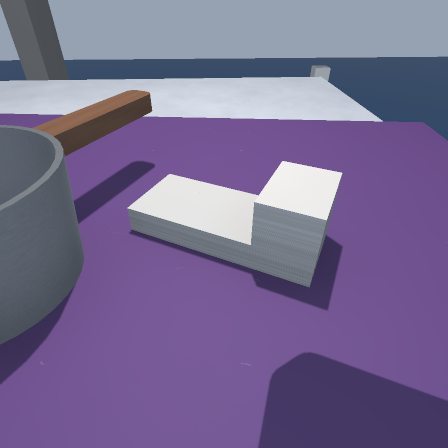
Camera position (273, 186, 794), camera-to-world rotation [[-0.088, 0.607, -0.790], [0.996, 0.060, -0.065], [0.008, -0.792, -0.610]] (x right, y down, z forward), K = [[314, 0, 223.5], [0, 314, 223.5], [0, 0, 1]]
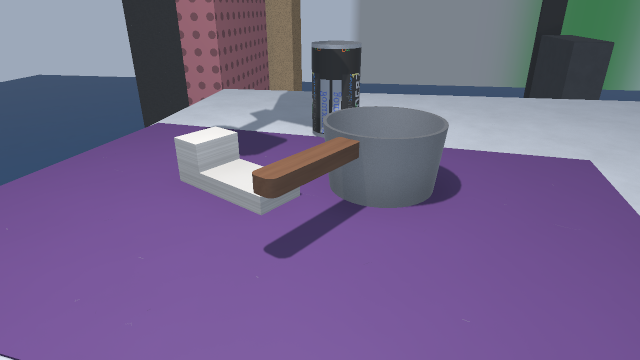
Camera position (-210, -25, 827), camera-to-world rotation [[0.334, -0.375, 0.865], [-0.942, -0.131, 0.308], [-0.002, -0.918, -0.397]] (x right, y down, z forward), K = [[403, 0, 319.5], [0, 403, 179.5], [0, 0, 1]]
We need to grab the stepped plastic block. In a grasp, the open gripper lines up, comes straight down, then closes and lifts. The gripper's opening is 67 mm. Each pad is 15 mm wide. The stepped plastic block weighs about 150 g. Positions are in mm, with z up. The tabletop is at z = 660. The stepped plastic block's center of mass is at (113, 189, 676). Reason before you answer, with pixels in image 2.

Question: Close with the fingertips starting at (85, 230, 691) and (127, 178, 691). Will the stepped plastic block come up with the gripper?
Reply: Open fingertips: (172, 159) and (242, 151)
Their height above the table: 31 mm
Way in: clear.
The fingers overlap it by 16 mm from their tips.
They meet a corner or a slope.
That's too steep for friction to hold.
Answer: No
